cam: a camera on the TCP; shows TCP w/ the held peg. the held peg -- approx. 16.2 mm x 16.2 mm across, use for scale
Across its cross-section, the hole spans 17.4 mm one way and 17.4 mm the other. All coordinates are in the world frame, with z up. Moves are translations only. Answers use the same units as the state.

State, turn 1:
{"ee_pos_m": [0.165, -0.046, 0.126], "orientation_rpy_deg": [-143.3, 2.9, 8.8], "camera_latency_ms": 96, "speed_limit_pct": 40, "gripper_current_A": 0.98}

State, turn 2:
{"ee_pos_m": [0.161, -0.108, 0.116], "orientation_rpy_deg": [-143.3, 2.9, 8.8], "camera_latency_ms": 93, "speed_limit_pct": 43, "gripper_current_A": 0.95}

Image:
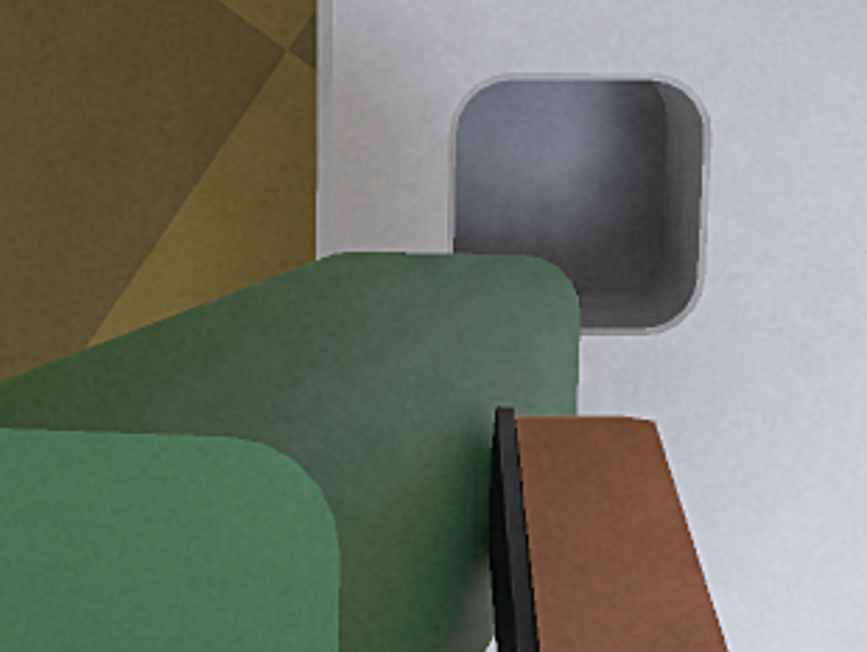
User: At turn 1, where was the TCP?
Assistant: [0.165, -0.046, 0.126]
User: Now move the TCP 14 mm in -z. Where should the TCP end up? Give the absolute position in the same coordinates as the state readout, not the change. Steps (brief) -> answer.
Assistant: Now at [0.161, -0.108, 0.116]
Move by [0.000, 0.000, -0.014]
x: 0.161 + 0.000 = 0.161
y: -0.108 + 0.000 = -0.108
z: 0.116 - 0.014 = 0.102
So: [0.161, -0.108, 0.102]
